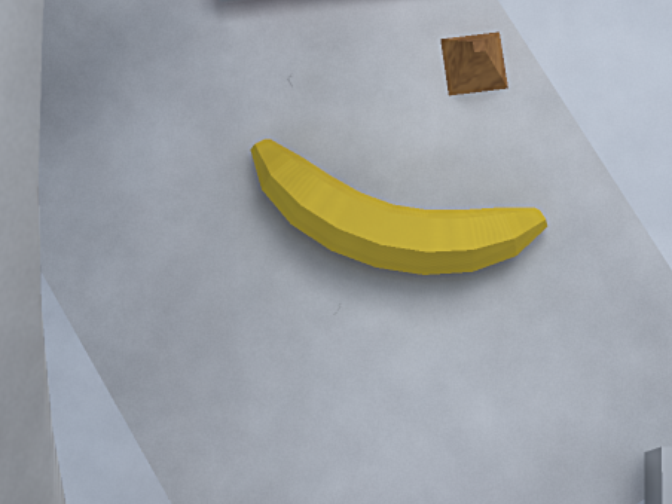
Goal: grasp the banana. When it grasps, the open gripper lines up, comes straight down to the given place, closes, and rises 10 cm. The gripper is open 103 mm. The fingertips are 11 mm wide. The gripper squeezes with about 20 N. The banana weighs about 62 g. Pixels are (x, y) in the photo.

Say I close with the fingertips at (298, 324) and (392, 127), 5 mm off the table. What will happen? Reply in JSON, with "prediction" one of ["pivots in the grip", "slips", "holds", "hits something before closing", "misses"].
{"prediction": "holds"}
